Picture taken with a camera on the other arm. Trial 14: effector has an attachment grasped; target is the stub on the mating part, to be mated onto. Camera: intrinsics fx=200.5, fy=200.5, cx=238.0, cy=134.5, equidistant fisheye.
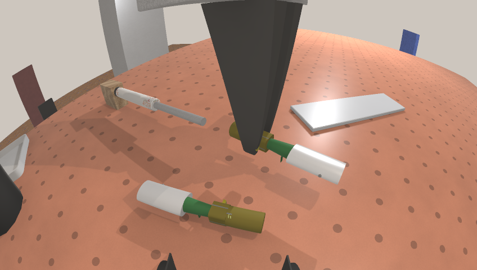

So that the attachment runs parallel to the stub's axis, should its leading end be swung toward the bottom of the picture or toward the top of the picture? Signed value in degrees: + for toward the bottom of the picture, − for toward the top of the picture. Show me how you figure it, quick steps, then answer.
Leading end at [234, 128]
50 mm back along its center line: [297, 155]
If it were straight, that would be at [299, 151]
The difference has a component of 4.0 px toward the bottom of the picture
At about 1.6 px/mm, that's 4.0 / 1.6 = 2.5 mm
Its tail end leans asin(2.5 / 50) = 3° that way, so its leading end points toward the top of the picture
=> +3
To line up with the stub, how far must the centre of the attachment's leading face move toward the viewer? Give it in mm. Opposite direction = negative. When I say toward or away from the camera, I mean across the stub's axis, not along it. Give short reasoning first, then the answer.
Leading end at [234, 128], stub at [203, 121]
Gap along the axis ≈ 29.8 mm
Pushed straight on, it lands at [203, 118]
Its miss has a component of 1.7 px toward the viewer
Scale that way ≈ 0.75 px/mm
Offset = 1.7 / 0.75 = 2.3 mm
=> -2.3
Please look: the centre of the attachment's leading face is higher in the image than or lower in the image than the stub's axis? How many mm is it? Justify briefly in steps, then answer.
Leading end at [234, 128], stub at [203, 121]
Gap along the axis ≈ 29.8 mm
Pushed straight on, it lands at [203, 118]
Its miss has a component of 3.3 px toward the top of the picture
Scale that way ≈ 1.24 px/mm
Offset = 3.3 / 1.24 = 2.7 mm
=> higher, 2.7 mm
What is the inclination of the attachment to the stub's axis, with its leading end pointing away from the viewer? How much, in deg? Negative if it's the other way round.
+5
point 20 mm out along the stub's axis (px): [223, 128]
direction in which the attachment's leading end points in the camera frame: [-0.79, -0.34, 0.51]
